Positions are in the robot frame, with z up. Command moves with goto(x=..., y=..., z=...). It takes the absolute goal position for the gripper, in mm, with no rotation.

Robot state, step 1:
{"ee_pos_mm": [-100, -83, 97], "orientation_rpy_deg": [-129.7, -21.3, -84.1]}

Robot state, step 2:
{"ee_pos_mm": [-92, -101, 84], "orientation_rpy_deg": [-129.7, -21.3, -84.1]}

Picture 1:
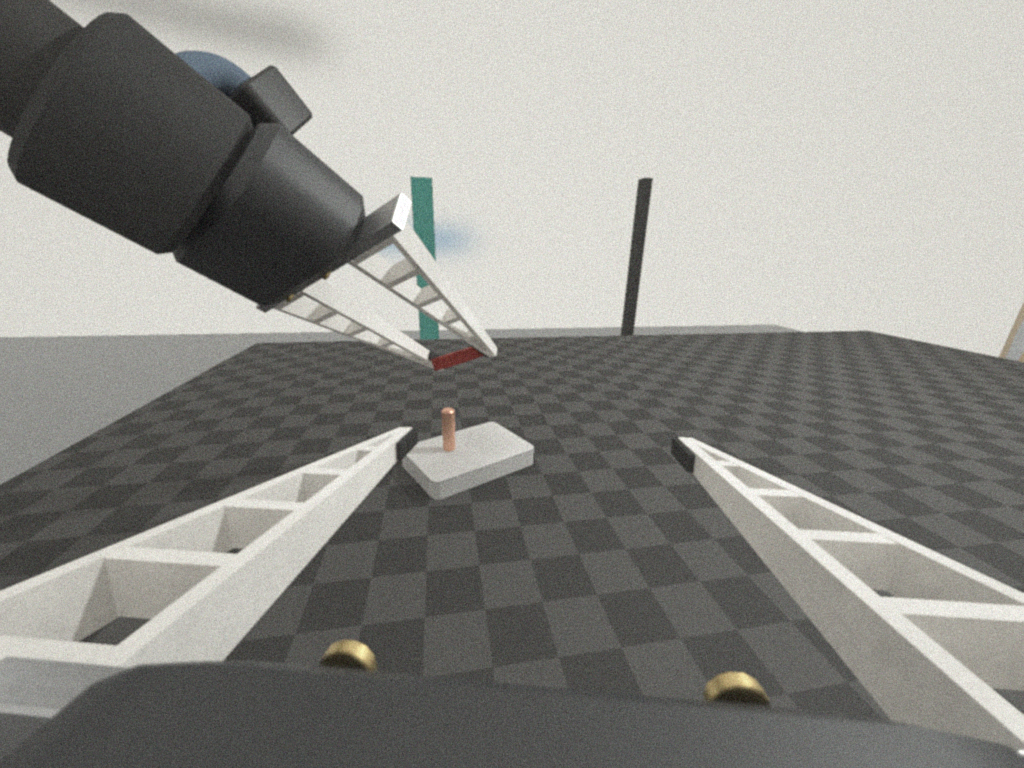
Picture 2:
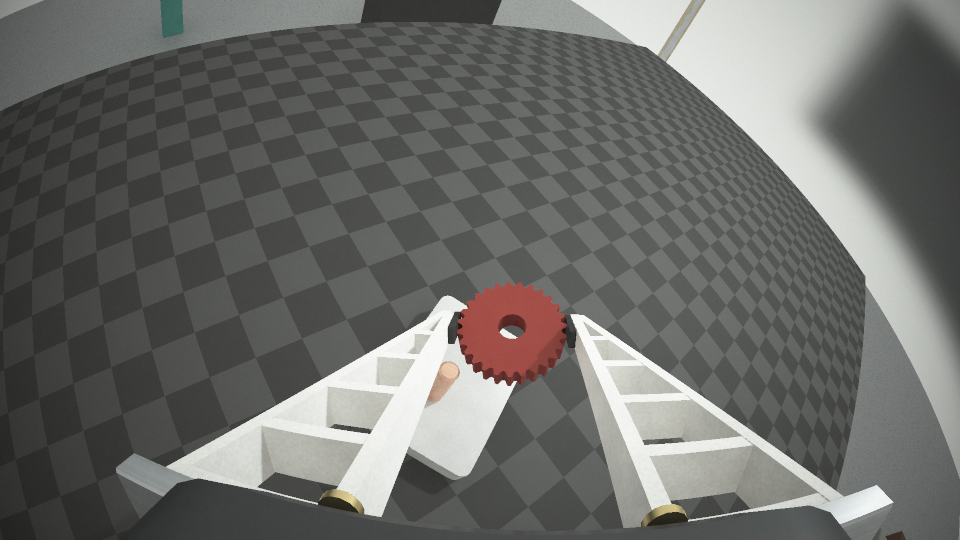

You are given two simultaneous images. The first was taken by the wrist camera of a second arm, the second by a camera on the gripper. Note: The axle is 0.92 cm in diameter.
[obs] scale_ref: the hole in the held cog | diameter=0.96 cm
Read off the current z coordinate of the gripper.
84
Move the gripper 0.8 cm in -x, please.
goto(x=-100, y=-101, z=84)
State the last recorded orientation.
[-129.7, -21.3, -84.1]
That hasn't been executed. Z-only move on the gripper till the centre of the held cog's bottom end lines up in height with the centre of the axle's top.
goto(x=-92, y=-101, z=47)
